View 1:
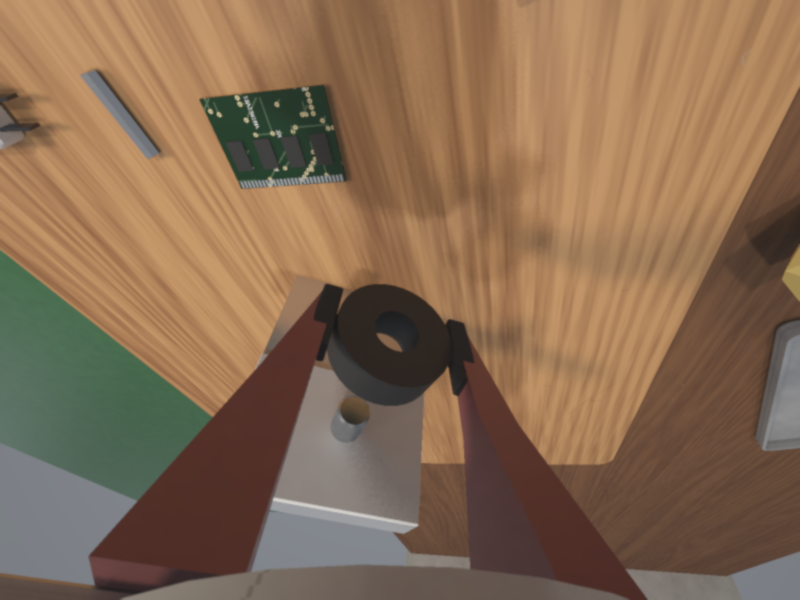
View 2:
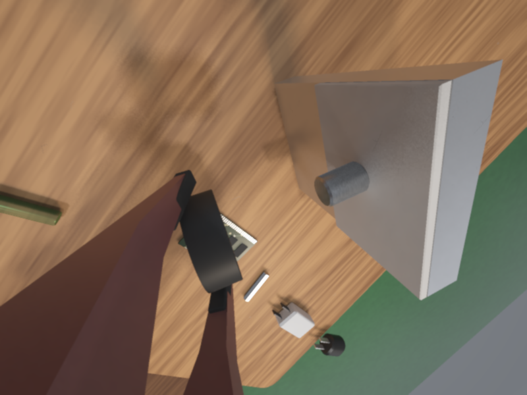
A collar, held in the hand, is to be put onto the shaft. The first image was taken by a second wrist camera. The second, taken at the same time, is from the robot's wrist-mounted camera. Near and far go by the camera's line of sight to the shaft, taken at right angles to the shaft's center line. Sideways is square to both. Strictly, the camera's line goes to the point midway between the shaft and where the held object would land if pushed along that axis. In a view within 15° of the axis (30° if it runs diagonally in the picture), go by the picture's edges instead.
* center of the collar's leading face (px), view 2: [227, 233]

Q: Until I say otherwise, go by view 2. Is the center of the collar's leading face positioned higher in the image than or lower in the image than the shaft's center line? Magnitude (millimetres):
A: 0.6 mm higher
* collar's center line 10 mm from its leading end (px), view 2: [204, 241]
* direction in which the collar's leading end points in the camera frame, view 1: [-0.39, 0.61, 0.69]
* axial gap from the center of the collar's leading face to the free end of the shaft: 46.4 mm

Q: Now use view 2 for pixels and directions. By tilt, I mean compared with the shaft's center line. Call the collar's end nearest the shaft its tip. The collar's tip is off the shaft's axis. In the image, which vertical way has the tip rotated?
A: Down

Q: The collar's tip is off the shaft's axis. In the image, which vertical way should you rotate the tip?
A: Up
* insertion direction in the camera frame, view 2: [0.91, -0.39, 0.15]
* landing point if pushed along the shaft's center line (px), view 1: [354, 407]
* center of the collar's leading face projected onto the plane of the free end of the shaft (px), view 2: [320, 192]
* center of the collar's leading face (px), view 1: [382, 352]
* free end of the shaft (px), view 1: [354, 410]
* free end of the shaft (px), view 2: [321, 192]
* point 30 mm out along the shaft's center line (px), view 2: [262, 219]
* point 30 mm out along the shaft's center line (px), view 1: [371, 378]

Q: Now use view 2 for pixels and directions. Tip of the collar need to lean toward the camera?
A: Yes

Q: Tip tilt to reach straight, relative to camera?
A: 3° toward the camera.

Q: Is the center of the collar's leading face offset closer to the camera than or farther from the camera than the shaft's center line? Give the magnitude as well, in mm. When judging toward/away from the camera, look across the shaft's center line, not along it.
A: 1.5 mm farther

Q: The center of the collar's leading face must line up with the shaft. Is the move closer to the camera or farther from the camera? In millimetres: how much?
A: 1.5 mm closer
